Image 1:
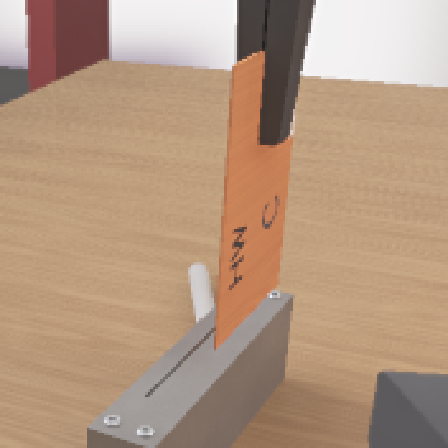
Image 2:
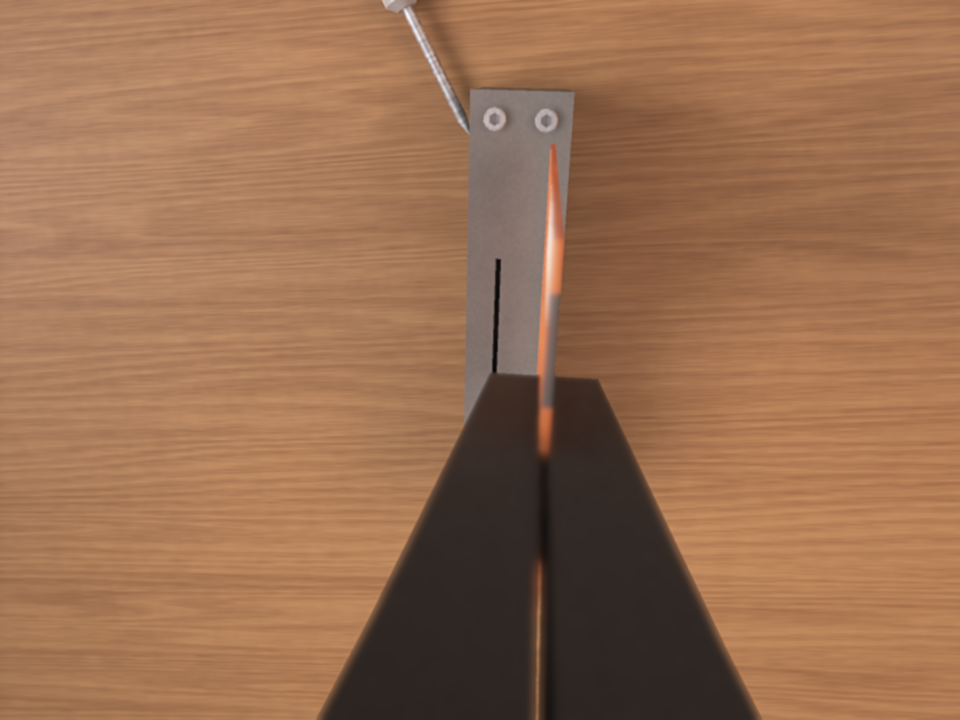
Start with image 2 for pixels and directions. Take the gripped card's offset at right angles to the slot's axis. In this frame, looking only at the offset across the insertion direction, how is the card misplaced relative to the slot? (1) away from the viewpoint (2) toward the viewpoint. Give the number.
2
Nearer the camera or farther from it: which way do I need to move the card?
Farther from it.
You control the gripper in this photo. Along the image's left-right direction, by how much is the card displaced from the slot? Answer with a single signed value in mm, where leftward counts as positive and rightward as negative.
-8.5 mm
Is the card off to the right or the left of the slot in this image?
The right
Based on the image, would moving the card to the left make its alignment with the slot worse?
No
